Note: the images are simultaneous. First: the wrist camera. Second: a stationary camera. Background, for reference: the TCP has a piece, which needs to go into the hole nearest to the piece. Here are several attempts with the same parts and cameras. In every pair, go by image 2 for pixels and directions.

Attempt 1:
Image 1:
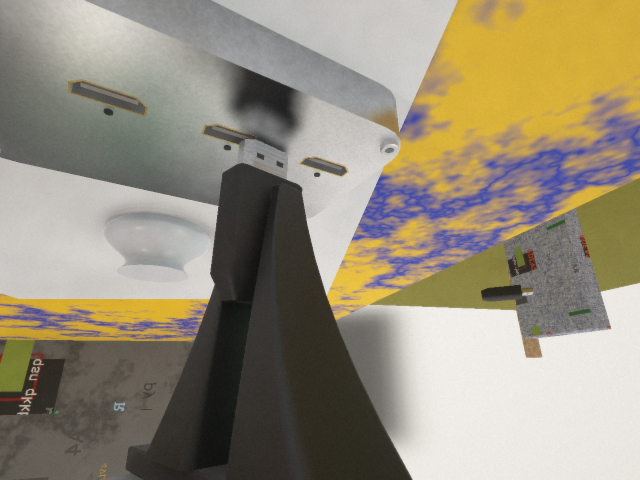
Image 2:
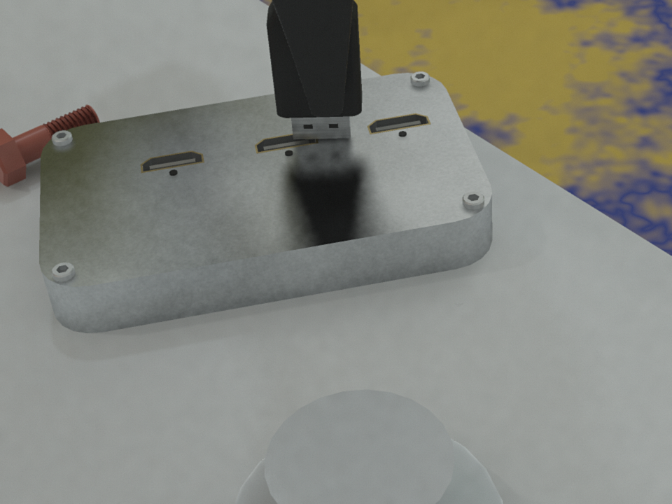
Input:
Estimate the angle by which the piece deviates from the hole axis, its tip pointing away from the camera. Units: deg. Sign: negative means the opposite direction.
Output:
7

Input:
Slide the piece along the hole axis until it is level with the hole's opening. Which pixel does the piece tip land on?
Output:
x=322, y=135

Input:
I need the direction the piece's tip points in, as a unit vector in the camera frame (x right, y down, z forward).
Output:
[0.06, 0.69, 0.72]

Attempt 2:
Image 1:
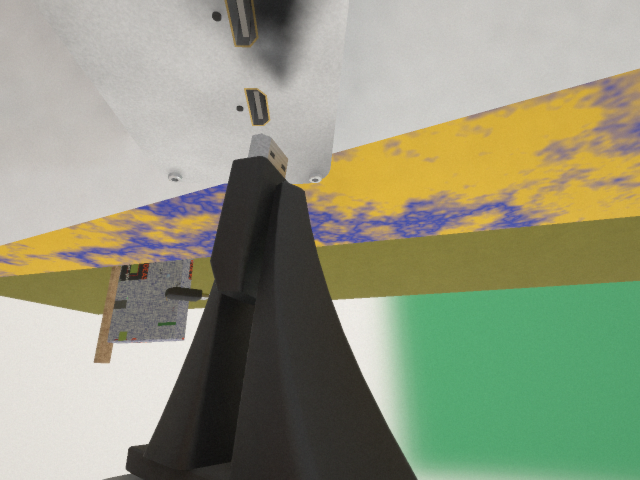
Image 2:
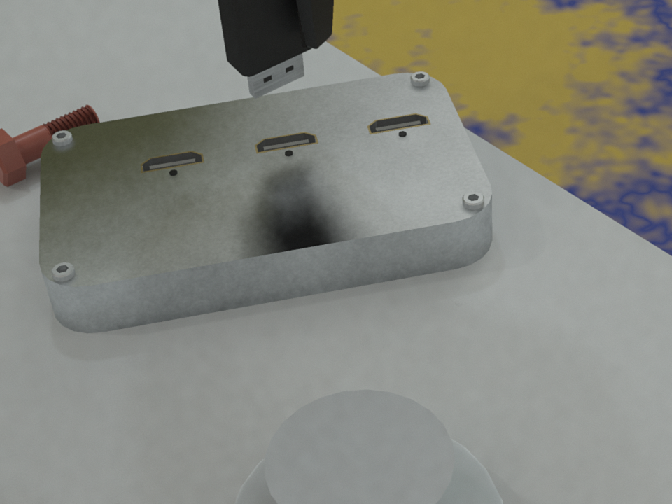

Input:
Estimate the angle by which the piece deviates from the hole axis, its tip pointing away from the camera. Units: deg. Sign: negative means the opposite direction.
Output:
7

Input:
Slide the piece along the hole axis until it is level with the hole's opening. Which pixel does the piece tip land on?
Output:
x=281, y=131

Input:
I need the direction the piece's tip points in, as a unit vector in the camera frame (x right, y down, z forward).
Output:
[0.06, 0.68, 0.73]

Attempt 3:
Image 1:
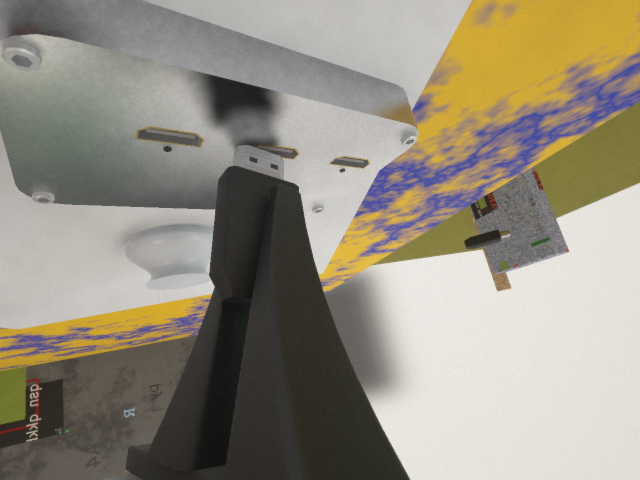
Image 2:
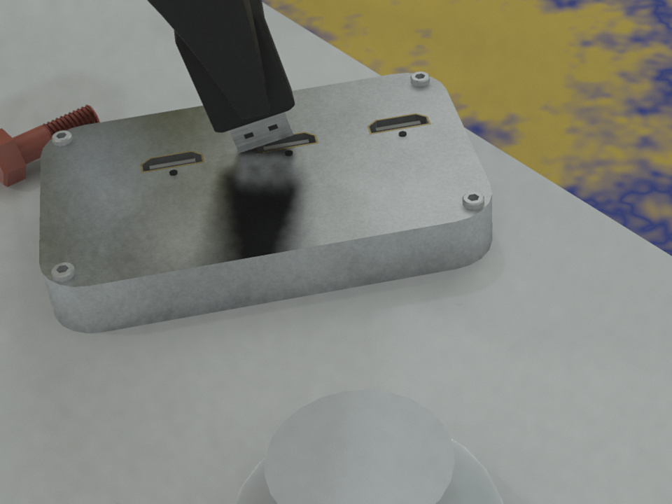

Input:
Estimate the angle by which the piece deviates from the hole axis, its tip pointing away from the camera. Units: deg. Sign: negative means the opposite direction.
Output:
3

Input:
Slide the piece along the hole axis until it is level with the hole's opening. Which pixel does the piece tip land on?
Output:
x=266, y=144

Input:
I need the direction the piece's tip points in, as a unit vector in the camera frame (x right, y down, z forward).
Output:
[0.27, 0.70, 0.66]

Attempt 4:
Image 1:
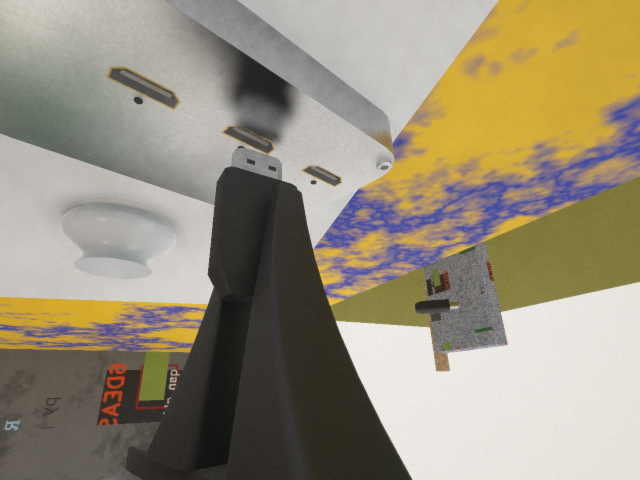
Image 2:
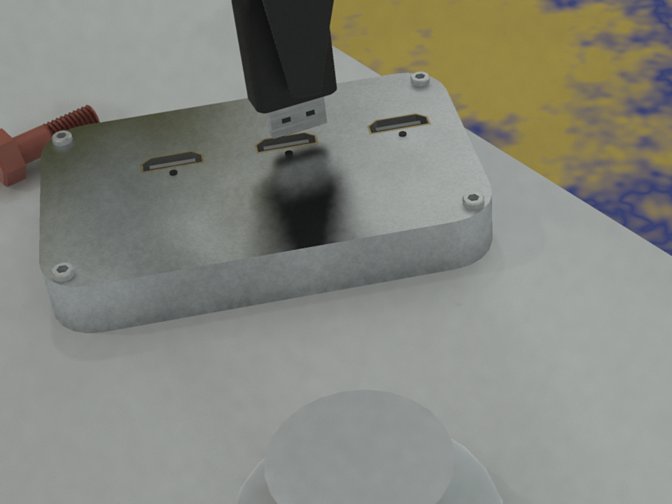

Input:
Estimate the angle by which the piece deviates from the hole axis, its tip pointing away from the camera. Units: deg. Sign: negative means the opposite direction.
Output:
-2

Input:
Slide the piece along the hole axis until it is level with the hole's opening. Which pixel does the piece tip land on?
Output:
x=299, y=141

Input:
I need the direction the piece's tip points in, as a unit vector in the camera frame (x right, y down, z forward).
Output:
[0.10, 0.78, 0.61]

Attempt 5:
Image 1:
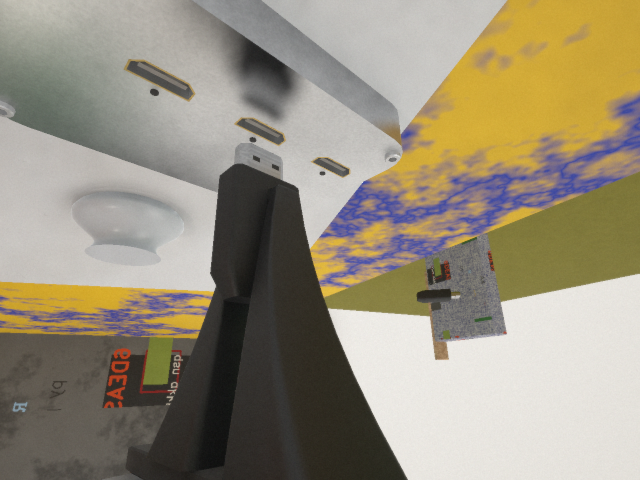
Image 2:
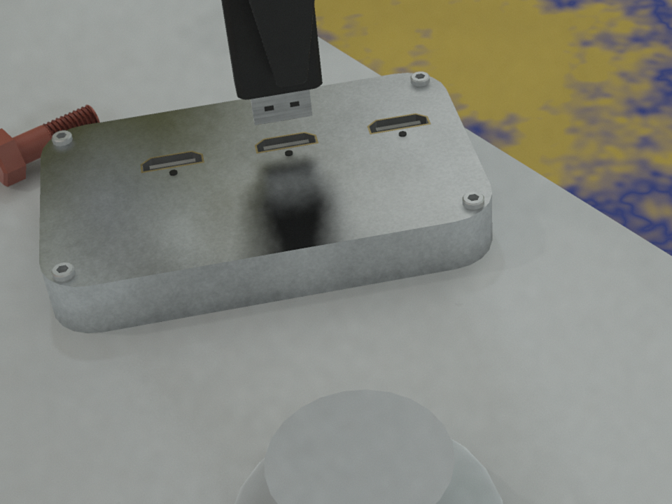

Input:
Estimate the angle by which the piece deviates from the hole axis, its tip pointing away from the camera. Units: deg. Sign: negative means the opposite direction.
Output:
0

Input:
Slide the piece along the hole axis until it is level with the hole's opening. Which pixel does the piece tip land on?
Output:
x=285, y=141

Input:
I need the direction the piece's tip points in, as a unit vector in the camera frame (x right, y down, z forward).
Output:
[0.08, 0.77, 0.64]

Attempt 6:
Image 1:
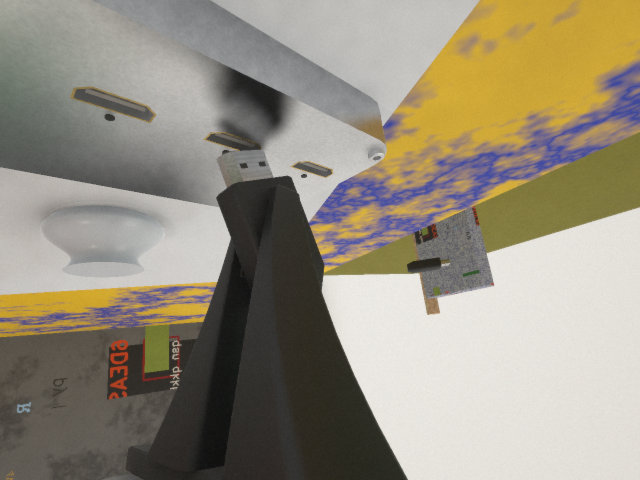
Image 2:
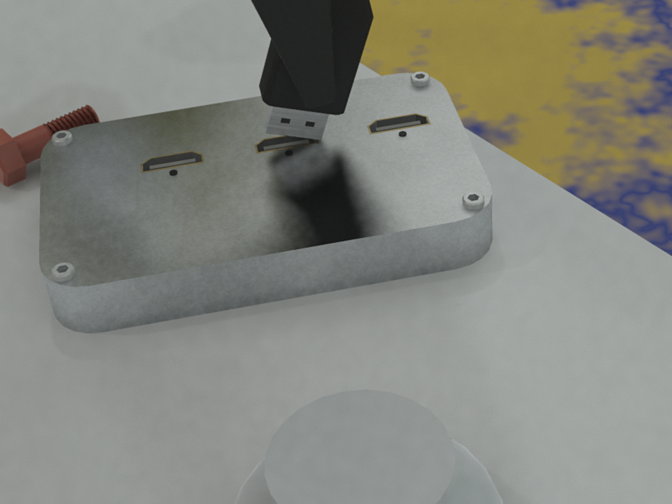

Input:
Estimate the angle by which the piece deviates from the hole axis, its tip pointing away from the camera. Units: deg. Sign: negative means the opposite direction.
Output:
-2

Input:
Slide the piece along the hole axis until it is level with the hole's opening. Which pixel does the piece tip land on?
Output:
x=293, y=140

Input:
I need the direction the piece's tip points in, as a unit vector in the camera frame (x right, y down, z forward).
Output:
[-0.26, 0.78, 0.57]
